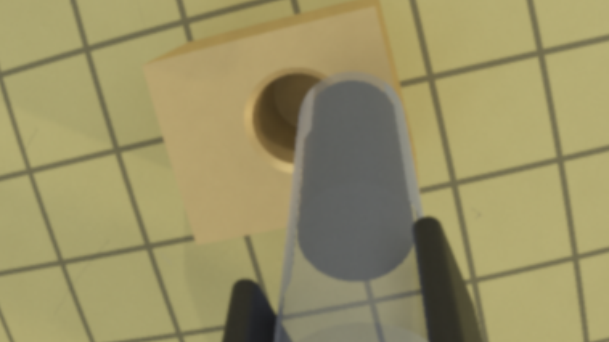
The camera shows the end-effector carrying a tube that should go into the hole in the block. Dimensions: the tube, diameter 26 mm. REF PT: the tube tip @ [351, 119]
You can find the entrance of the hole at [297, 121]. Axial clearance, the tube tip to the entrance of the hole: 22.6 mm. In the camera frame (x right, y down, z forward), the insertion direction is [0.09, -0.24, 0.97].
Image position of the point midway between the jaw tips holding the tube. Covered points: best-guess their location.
[354, 300]
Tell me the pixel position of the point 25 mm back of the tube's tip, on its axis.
[353, 166]
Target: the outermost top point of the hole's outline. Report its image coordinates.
[297, 74]
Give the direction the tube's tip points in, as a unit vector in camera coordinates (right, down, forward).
[0.01, -0.43, 0.90]
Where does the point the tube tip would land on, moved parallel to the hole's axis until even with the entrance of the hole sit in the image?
[356, 100]
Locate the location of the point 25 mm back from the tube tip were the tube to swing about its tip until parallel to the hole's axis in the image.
[345, 145]
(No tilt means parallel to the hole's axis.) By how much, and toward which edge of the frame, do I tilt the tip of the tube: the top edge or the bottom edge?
11° toward the bottom edge
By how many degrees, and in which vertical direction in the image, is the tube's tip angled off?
11° up
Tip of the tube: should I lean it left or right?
Right.
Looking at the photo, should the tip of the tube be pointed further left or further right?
It should be pointed further right.
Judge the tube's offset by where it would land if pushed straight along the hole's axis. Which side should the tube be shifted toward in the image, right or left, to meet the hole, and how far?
Left, 16 mm
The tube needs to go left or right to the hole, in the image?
Left
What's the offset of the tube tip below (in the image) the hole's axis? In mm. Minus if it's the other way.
-6
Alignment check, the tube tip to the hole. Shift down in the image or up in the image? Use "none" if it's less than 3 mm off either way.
down
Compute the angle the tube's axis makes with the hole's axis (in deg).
12
